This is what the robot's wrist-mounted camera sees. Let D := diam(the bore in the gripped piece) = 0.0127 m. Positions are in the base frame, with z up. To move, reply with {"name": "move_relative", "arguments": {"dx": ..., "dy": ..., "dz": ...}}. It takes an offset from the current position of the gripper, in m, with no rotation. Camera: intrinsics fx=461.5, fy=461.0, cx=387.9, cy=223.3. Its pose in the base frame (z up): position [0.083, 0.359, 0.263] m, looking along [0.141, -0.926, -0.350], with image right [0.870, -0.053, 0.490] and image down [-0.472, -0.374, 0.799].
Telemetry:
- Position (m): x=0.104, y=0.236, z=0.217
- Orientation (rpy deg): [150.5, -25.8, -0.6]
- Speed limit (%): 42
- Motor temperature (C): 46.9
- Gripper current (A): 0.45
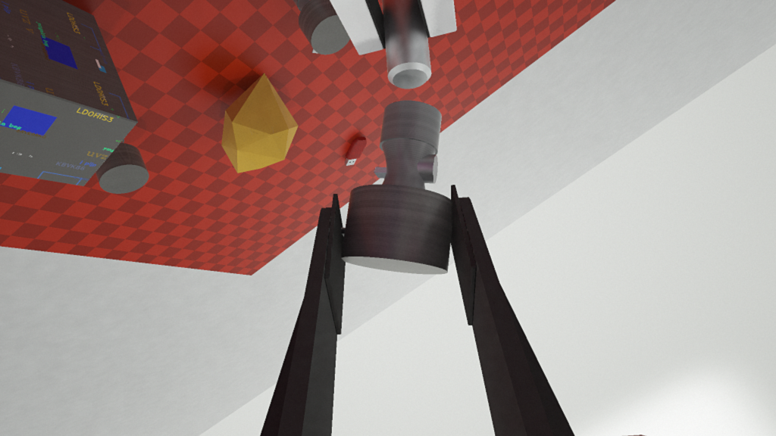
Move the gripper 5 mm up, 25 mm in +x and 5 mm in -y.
{"name": "move_relative", "arguments": {"dx": 0.025, "dy": -0.005, "dz": 0.005}}

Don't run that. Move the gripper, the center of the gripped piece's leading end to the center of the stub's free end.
{"name": "move_relative", "arguments": {"dx": 0.002, "dy": 0.009, "dz": -0.005}}

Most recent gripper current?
0.45 A
